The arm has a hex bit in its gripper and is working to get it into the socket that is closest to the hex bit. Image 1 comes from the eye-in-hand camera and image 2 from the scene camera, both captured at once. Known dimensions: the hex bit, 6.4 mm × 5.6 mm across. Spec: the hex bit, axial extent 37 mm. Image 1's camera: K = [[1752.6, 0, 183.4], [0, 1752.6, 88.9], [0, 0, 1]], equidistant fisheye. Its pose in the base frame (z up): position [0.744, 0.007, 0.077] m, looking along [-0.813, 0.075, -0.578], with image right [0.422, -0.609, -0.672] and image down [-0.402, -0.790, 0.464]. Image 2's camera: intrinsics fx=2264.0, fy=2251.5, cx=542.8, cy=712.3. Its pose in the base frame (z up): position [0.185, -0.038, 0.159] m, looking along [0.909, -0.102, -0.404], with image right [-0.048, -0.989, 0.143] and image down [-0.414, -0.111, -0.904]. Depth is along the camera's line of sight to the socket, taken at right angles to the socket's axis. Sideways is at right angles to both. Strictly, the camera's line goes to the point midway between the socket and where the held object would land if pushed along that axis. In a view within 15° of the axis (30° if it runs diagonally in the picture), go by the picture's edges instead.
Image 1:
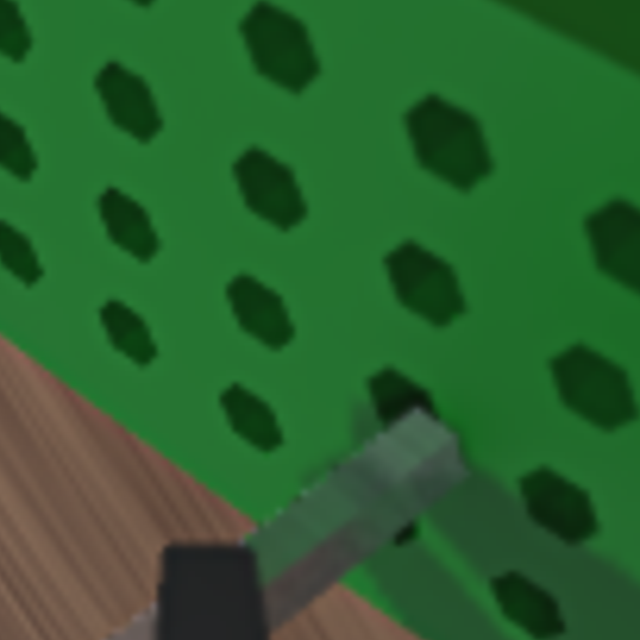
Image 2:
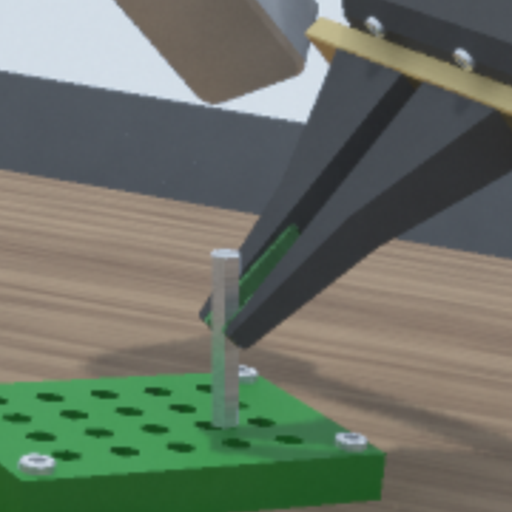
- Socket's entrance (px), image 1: (403, 406)
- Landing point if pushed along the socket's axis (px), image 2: (224, 426)

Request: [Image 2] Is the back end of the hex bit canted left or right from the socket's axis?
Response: Left

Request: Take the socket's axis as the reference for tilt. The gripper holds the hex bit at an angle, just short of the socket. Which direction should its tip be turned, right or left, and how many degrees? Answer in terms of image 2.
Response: Left, 4.6 degrees
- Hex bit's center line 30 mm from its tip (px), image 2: (225, 286)

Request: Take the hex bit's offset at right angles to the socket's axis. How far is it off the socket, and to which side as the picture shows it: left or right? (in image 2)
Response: 3 mm to the right

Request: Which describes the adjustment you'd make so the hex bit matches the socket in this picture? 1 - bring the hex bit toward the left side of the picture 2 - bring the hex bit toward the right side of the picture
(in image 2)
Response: 1
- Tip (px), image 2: (224, 425)
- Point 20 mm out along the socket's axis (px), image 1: (204, 590)
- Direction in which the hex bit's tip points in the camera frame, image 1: [0.73, -0.41, 0.55]
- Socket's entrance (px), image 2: (209, 425)
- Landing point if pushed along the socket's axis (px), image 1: (436, 442)
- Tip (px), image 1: (433, 445)

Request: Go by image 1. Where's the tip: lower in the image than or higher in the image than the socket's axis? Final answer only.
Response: Lower

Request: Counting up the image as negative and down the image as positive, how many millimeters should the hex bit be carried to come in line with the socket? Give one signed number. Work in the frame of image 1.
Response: -3 mm
